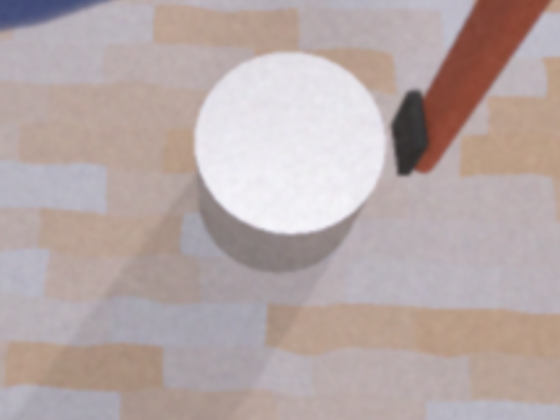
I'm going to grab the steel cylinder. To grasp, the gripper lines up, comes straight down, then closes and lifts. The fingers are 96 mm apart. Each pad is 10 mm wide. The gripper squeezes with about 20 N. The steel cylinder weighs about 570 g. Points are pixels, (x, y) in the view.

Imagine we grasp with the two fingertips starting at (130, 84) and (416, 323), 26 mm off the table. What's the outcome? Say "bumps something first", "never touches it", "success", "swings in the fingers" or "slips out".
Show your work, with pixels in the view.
Way in: clear.
The fingers overlap it by 20 mm from their tips.
Width at the pads: 42 mm
Once gripped, the pads press on it about 15° from head-on.
Weight: about 570 g
Center of mass: (283, 170), 9 mm horizontally from the middle of where it's gripped
The pads can hold that.
Answer: success
